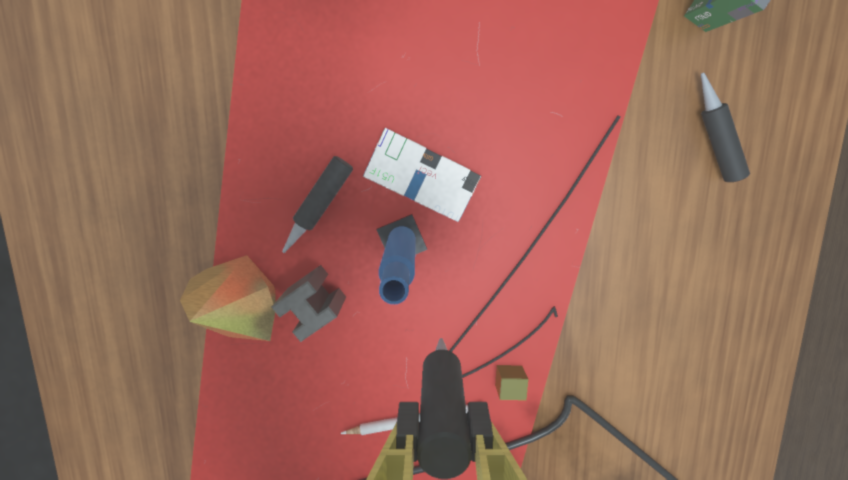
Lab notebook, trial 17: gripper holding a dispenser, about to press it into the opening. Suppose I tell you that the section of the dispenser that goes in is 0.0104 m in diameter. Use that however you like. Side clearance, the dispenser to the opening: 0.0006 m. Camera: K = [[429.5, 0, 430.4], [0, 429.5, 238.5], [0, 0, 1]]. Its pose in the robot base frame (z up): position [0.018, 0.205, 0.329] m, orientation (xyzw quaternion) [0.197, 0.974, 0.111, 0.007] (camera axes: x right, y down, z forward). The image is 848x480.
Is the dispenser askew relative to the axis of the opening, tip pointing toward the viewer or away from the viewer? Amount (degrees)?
0°
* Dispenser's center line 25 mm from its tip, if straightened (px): [444, 365]
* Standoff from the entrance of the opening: 9 mm
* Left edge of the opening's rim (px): [382, 290]
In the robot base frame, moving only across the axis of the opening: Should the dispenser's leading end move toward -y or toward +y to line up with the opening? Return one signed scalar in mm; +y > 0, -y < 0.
-30
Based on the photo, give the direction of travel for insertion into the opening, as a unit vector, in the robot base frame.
[0.00, 0.00, -1.00]
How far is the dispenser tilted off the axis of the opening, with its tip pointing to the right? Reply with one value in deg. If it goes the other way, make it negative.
+2
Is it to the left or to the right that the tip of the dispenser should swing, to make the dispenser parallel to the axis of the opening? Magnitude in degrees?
2° left
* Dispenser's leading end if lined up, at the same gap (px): [392, 296]
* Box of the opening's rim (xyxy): [382, 280, 405, 301]
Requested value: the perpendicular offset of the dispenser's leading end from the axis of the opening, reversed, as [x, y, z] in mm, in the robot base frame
[13.0, -30.3, 0.0]
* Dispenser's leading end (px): [441, 339]
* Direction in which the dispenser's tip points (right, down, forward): [0.01, -0.21, 0.98]
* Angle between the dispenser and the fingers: 5°
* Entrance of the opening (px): [393, 290]
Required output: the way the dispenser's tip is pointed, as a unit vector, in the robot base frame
[-0.03, 0.02, -1.00]
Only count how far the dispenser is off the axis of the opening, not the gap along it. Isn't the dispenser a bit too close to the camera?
No
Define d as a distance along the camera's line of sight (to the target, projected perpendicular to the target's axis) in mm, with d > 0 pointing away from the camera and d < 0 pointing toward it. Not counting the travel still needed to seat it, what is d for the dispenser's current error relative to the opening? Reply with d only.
23
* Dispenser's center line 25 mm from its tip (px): [441, 364]
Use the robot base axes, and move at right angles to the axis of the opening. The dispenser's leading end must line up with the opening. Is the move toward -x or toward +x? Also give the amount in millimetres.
13 mm +x
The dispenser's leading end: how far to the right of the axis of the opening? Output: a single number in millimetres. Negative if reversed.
+24
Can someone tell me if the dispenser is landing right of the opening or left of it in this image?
It's landing right of it.
